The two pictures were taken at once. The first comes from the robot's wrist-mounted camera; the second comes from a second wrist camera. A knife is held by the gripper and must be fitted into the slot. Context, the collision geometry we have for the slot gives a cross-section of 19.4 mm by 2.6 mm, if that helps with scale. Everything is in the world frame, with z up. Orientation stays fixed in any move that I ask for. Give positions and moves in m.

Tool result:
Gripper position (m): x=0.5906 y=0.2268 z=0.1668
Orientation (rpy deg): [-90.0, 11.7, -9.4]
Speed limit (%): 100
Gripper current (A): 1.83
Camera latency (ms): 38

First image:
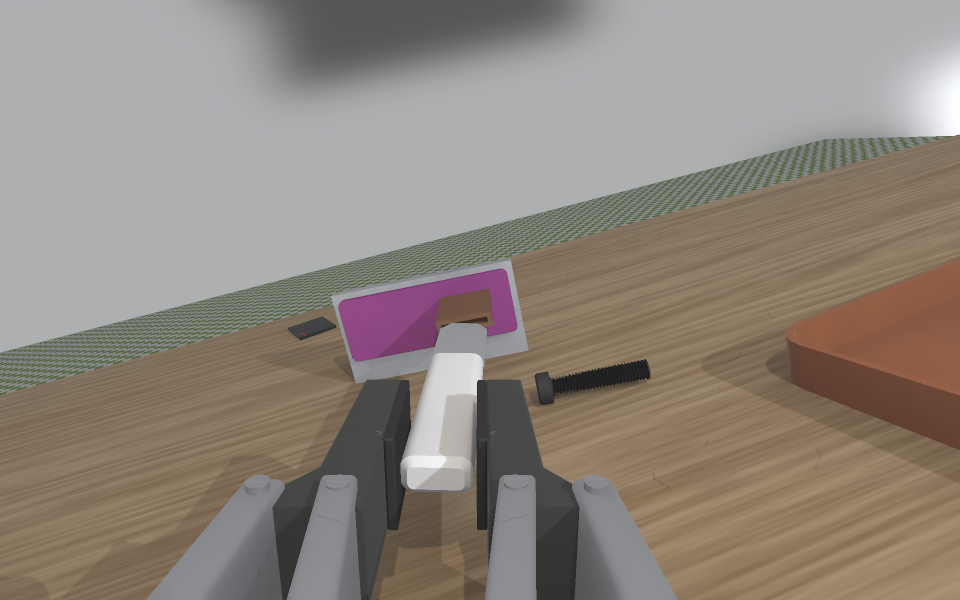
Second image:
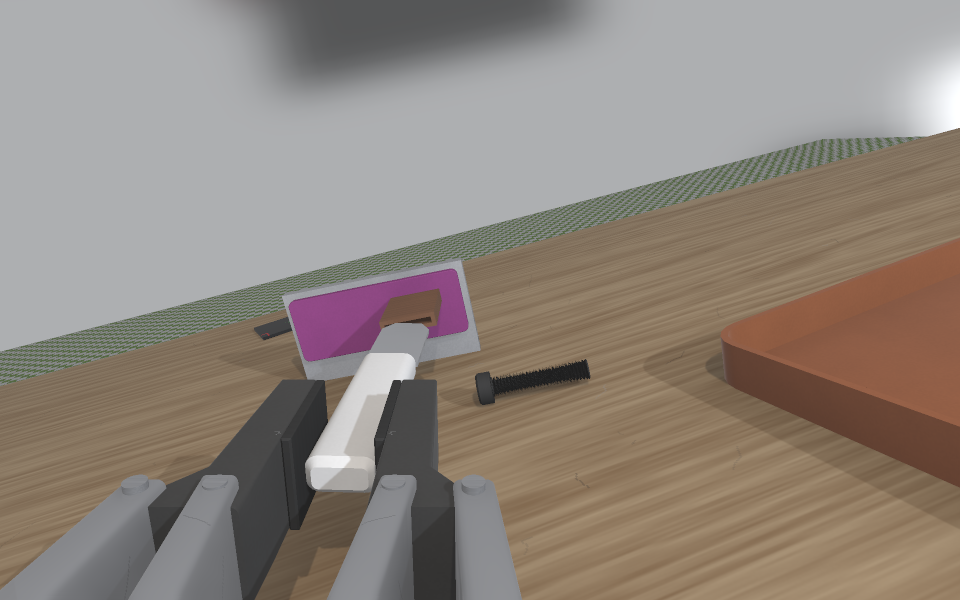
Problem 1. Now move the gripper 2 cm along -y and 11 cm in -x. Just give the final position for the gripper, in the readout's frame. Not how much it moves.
x=0.4806 y=0.2068 z=0.1668
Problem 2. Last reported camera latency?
38 ms
